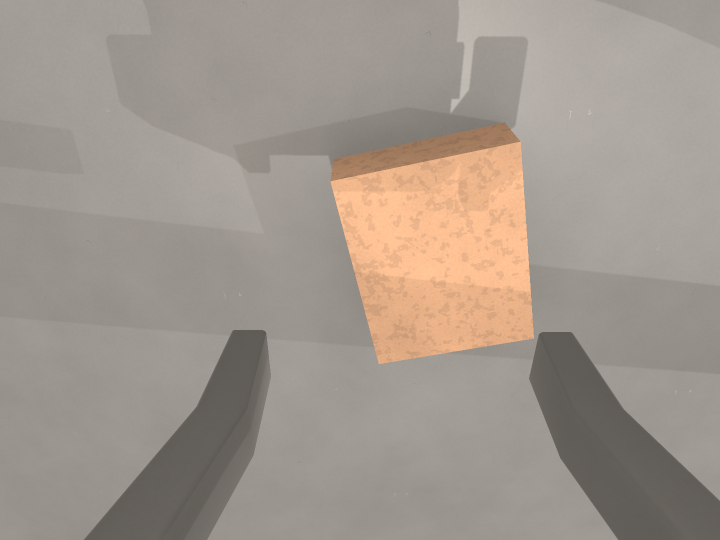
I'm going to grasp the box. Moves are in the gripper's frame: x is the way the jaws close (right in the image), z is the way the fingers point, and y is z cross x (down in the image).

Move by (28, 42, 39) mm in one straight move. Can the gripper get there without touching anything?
Yes
